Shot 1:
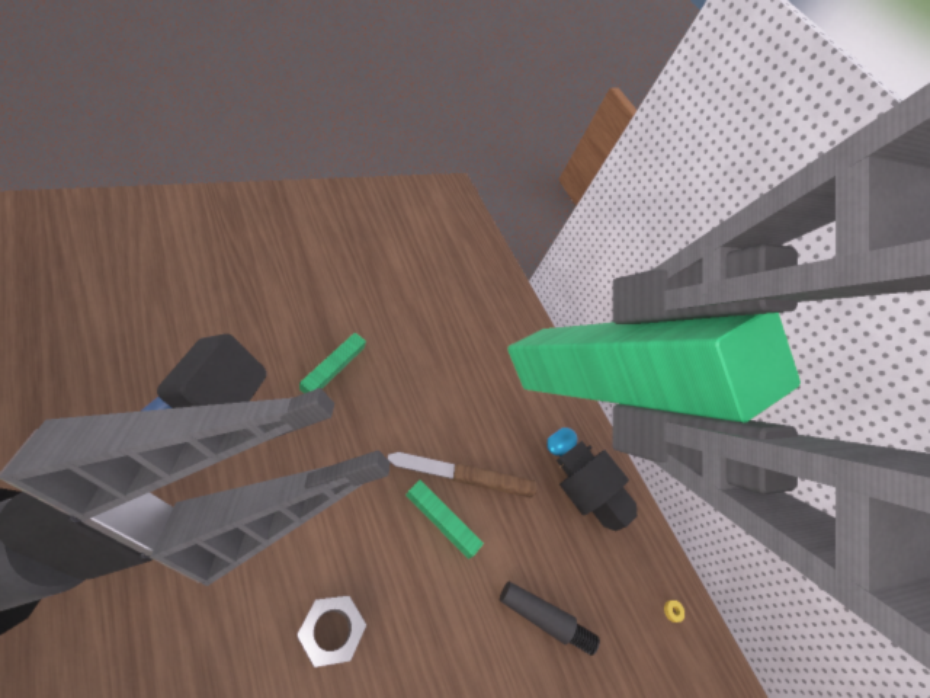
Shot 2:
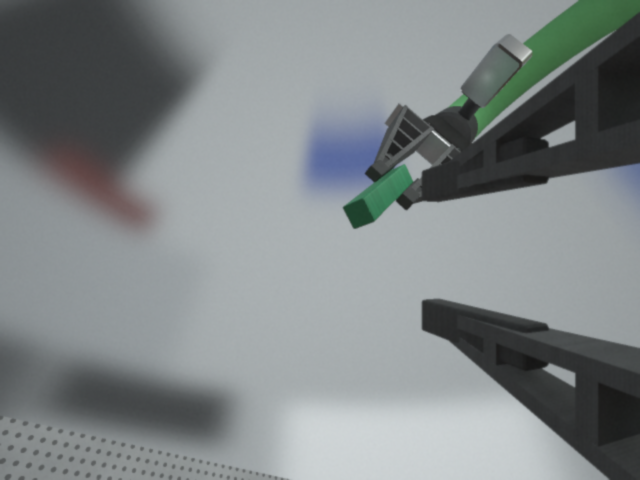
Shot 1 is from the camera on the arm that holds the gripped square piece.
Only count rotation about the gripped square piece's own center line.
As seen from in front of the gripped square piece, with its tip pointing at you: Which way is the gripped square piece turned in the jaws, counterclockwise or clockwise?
Clockwise
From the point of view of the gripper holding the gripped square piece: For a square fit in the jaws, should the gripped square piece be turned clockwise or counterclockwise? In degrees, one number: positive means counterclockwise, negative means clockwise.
-24
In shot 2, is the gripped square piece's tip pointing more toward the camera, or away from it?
Toward
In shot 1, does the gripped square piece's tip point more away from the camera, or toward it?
Away
